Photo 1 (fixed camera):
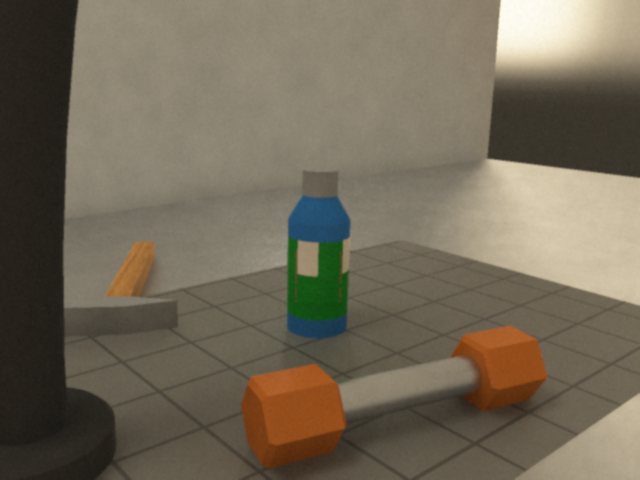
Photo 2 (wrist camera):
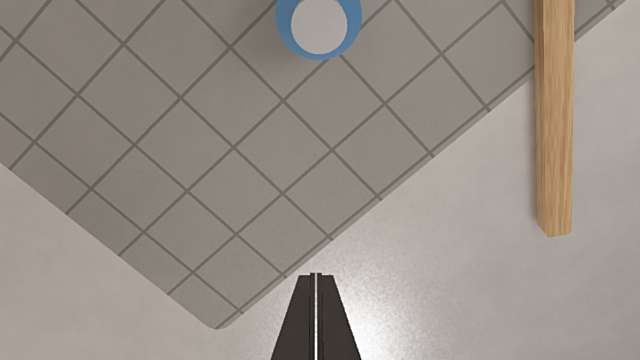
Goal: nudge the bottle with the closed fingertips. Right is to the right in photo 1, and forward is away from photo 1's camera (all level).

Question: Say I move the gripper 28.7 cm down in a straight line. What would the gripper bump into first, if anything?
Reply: The bottle
